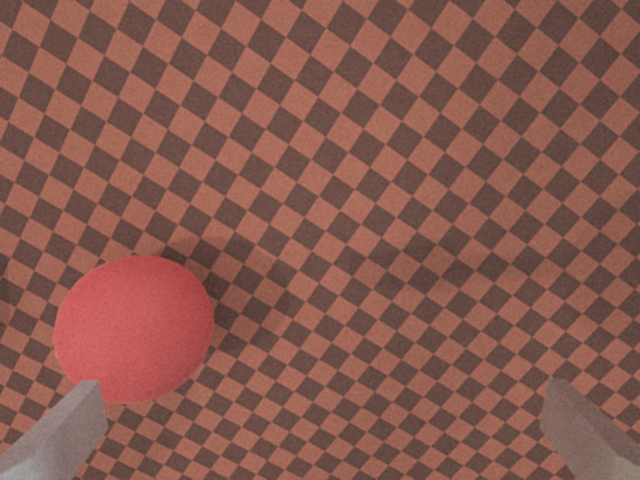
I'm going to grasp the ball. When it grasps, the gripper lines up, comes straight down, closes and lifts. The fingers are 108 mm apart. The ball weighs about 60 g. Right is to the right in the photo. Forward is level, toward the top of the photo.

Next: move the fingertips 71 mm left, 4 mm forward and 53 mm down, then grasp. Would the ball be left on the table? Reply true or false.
false

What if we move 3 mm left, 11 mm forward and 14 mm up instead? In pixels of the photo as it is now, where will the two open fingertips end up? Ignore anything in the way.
(42, 405) and (575, 403)

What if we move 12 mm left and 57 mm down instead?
(152, 303) and (430, 302)

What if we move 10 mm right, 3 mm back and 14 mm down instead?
(165, 381) and (548, 380)

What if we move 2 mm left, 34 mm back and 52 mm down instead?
(182, 386) and (452, 385)

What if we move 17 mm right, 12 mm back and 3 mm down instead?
(181, 437) and (595, 436)
